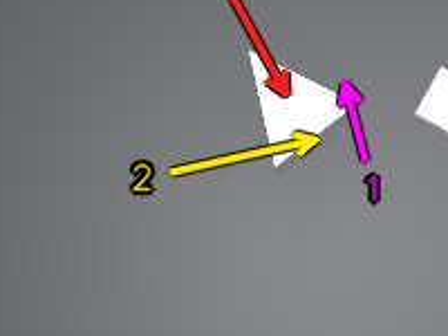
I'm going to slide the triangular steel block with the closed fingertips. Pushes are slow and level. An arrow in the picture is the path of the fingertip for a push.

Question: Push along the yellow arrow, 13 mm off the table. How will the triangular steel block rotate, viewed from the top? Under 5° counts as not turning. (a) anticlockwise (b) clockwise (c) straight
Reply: a
